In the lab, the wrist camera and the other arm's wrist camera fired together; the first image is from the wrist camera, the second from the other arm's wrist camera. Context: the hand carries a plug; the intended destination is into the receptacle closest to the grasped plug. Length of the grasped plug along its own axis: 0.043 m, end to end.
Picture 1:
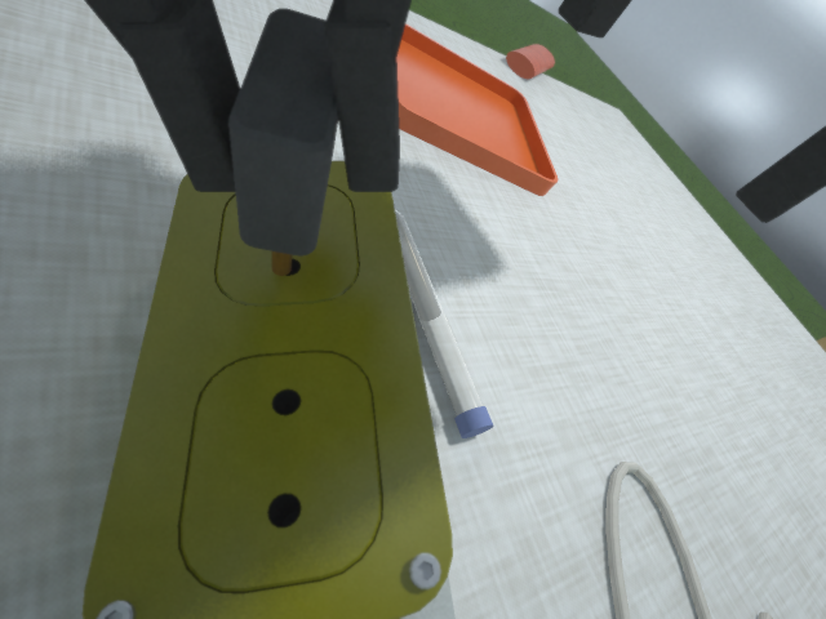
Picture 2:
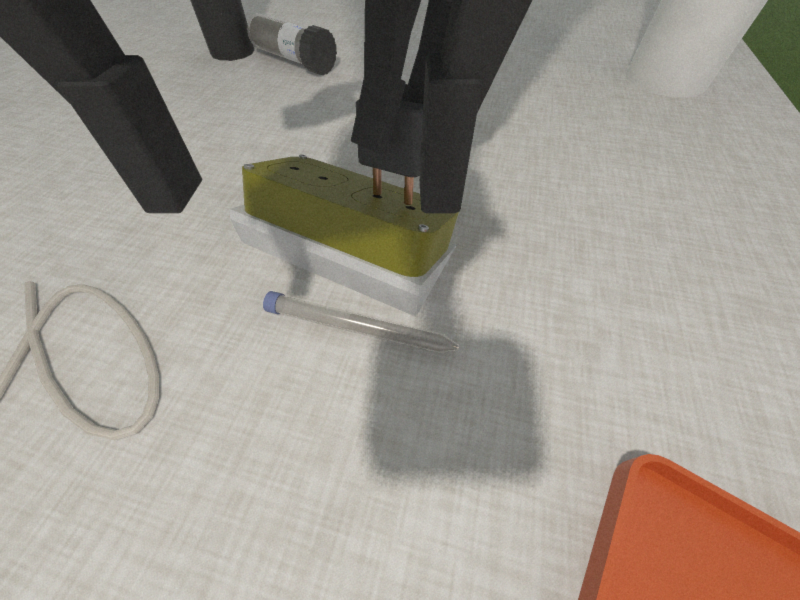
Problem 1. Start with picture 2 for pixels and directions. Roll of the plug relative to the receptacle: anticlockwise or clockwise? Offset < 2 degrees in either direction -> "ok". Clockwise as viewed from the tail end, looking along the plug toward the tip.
Clockwise
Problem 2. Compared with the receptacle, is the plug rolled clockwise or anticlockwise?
Clockwise
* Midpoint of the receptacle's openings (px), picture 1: (289, 237)
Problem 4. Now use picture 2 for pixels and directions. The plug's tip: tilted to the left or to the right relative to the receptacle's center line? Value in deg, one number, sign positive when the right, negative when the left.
9
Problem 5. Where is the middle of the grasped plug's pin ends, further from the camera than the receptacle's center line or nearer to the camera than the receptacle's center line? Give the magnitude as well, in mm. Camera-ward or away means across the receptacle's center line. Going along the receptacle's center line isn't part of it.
0.5 mm further
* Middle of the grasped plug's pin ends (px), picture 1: (288, 236)
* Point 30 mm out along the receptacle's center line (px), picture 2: (405, 138)
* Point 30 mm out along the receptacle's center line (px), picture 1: (269, 123)
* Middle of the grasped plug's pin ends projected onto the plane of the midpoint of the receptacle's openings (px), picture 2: (391, 201)
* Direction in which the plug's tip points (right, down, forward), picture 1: [-0.27, 0.48, 0.83]
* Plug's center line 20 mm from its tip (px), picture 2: (392, 158)
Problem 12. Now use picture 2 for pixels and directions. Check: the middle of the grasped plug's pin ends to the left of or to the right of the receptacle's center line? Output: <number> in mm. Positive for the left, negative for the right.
1.0
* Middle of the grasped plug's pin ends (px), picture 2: (392, 199)
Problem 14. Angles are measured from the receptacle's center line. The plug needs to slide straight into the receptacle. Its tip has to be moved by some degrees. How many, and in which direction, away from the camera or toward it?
6 degrees, toward the camera.
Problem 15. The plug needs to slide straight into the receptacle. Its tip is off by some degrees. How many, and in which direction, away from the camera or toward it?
6 degrees, away from the camera.
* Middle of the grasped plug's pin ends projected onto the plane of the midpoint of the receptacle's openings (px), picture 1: (289, 240)
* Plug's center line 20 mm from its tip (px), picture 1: (291, 175)
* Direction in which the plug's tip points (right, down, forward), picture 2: [-0.02, 0.76, 0.65]
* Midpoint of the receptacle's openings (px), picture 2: (393, 202)
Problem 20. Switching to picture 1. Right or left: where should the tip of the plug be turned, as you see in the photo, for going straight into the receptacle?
right
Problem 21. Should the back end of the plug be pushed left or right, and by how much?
Left, 8°
